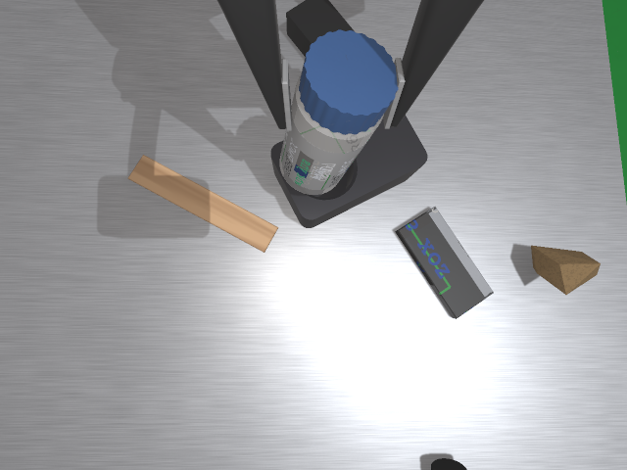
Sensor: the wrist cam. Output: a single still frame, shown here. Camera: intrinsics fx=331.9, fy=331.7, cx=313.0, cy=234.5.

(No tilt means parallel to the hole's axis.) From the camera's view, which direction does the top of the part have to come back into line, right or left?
Left
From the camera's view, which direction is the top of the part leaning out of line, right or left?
Right
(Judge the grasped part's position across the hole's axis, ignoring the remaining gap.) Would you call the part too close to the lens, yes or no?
Yes
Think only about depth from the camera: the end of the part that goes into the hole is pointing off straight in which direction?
Toward the camera
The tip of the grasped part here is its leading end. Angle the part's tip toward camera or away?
away
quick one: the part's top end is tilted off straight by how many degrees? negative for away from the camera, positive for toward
-7°
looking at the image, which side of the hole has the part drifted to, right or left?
left
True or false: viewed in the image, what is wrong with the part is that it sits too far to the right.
False
